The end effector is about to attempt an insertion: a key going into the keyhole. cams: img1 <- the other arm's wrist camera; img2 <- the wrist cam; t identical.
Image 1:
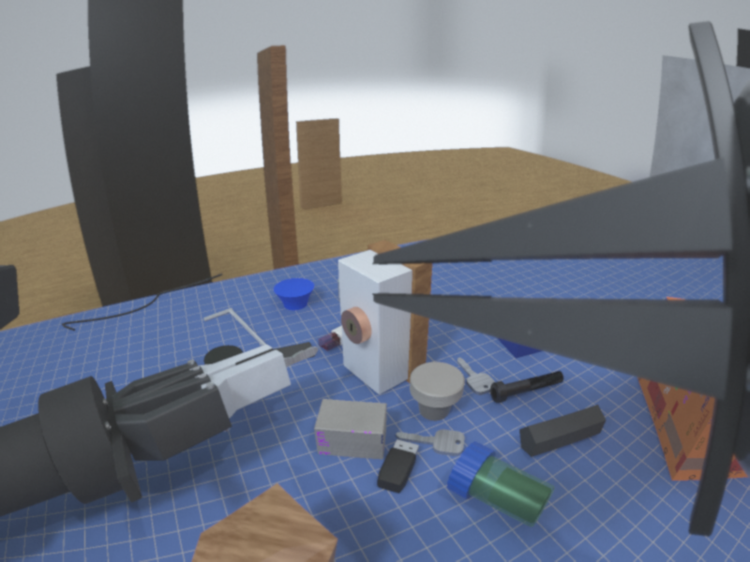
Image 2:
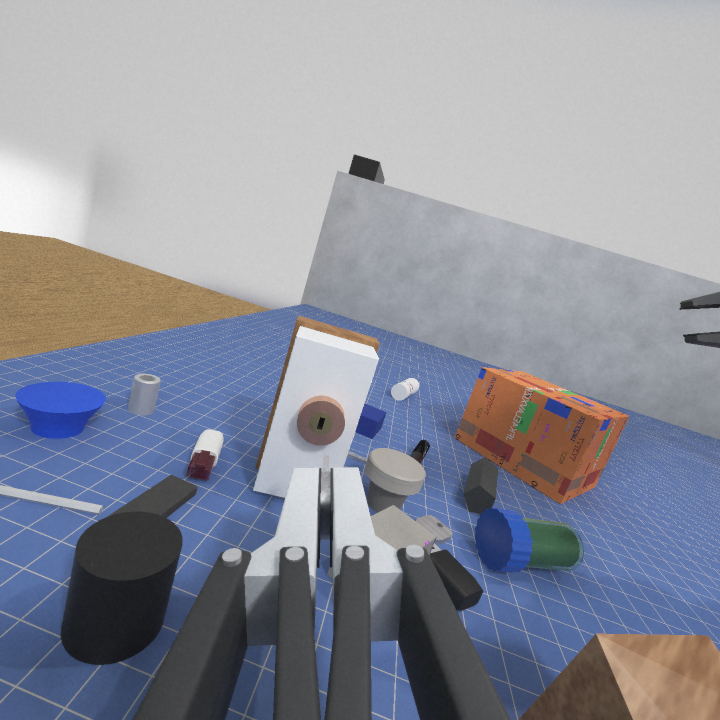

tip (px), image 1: (317, 348)
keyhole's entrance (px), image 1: (351, 327)
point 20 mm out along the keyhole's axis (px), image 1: (326, 338)
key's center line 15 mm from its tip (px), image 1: (296, 357)
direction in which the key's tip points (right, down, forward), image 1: [0.78, -0.28, 0.56]
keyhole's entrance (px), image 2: (321, 423)
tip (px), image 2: (326, 457)
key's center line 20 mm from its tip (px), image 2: (325, 482)
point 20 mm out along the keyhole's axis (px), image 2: (320, 441)
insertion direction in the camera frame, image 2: [-0.06, -0.23, 0.97]
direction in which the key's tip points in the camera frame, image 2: [-0.06, -0.23, 0.97]
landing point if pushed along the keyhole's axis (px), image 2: (326, 428)
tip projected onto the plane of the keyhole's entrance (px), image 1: (354, 332)
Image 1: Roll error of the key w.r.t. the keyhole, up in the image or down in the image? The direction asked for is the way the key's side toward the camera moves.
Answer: up
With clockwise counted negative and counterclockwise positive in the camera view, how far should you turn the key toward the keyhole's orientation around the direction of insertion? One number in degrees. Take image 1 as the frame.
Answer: -16°
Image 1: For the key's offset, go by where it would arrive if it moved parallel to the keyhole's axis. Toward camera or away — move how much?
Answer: 1 mm away from the camera.
